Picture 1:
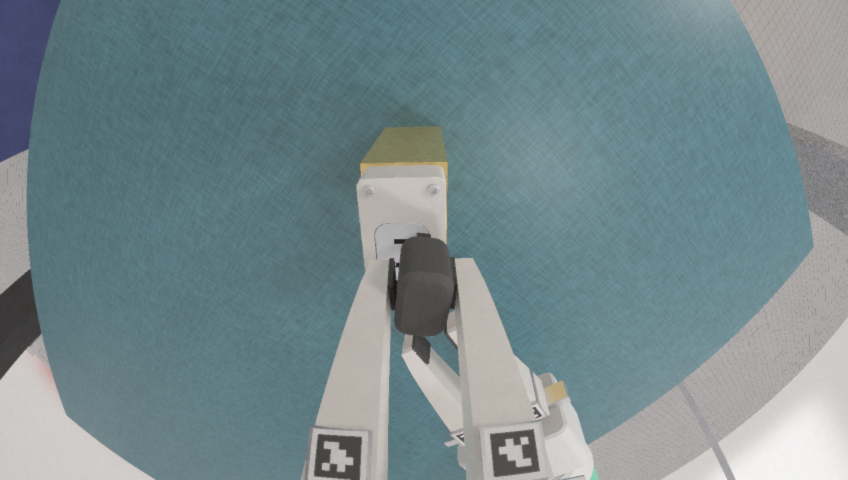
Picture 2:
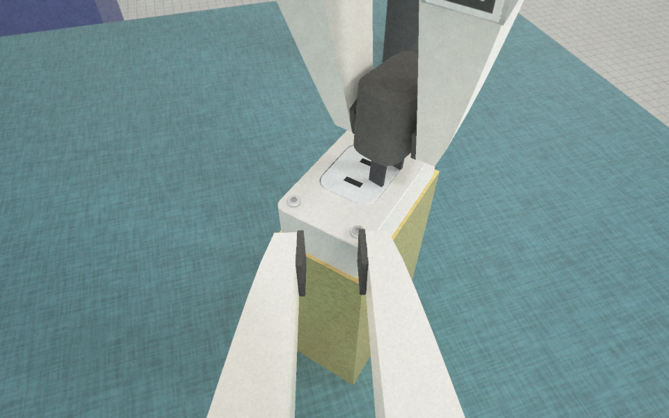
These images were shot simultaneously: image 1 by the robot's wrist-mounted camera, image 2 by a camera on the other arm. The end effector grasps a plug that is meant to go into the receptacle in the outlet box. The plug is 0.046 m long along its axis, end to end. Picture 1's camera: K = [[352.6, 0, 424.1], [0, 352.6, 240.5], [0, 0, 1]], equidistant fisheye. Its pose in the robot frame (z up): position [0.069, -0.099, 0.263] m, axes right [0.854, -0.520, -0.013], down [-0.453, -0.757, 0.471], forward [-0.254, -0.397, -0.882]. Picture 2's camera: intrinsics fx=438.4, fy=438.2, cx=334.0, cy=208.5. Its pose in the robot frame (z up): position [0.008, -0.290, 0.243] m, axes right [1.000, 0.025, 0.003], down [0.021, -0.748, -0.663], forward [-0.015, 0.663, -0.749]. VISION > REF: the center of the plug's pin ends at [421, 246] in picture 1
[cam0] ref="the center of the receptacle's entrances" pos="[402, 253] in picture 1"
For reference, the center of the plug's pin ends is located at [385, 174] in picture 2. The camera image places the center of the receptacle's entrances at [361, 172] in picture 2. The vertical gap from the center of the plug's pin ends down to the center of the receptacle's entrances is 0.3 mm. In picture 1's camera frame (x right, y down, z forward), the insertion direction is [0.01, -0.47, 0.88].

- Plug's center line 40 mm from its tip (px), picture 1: [422, 299]
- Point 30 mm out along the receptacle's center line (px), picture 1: [397, 291]
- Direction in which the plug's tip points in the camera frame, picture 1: [-0.02, -0.47, 0.88]
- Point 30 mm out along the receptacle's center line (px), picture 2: [365, 109]
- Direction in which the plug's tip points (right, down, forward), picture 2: [-0.03, 0.65, 0.76]
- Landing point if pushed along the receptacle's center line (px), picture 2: [385, 175]
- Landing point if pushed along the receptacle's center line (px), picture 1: [421, 246]
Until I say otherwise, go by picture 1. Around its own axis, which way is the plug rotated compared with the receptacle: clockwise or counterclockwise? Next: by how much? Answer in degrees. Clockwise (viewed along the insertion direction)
Clockwise, 8°
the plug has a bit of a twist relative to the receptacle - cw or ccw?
cw
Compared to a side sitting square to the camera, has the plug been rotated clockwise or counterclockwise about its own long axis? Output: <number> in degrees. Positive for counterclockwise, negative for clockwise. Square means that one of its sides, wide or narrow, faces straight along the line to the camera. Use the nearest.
-8
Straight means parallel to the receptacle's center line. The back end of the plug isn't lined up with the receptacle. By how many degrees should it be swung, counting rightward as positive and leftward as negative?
-2°
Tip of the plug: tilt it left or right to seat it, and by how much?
Right by 2°
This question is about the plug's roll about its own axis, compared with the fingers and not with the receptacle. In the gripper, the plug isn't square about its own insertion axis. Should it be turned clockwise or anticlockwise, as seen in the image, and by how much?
anticlockwise, 8°
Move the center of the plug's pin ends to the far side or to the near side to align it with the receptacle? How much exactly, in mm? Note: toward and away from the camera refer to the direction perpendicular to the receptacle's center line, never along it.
Far side, 4.8 mm
